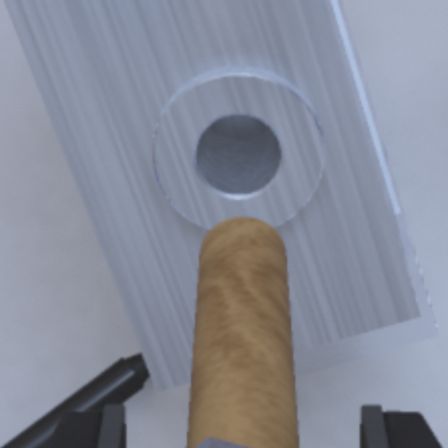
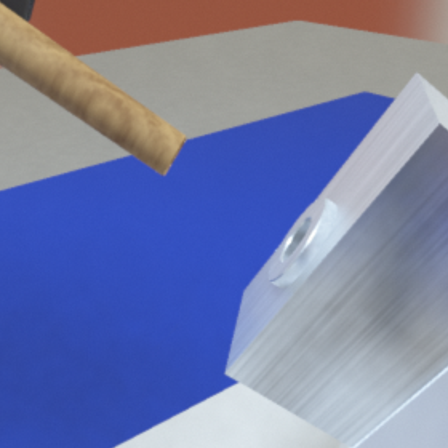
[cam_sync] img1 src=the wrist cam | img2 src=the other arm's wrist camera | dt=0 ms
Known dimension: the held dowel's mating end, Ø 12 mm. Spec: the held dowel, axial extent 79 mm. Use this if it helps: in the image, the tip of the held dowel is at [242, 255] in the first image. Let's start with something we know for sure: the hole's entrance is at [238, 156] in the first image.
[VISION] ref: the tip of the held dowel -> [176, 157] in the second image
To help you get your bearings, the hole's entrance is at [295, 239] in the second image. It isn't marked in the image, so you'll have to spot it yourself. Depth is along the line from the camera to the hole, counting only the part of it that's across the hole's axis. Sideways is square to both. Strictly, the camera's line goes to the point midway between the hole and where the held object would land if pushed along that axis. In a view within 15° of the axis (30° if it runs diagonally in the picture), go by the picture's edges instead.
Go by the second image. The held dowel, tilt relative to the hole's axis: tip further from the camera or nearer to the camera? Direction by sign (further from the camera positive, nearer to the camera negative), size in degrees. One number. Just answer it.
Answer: 0
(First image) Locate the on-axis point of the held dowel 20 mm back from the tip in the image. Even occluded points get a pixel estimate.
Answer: [242, 321]
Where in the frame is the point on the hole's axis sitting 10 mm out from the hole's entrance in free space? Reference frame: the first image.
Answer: [238, 178]
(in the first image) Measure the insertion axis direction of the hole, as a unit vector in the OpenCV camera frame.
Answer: [0.00, -0.39, 0.92]
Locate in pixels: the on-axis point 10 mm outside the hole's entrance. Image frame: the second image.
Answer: [267, 218]
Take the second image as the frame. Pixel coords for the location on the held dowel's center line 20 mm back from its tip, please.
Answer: [107, 109]
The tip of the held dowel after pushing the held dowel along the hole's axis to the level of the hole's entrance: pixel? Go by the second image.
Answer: [295, 240]
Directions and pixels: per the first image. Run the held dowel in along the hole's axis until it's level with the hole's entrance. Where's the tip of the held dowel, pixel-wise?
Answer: [242, 155]
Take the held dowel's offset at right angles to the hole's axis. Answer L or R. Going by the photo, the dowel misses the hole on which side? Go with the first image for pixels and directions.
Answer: R
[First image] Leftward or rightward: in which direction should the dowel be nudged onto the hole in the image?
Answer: Leftward
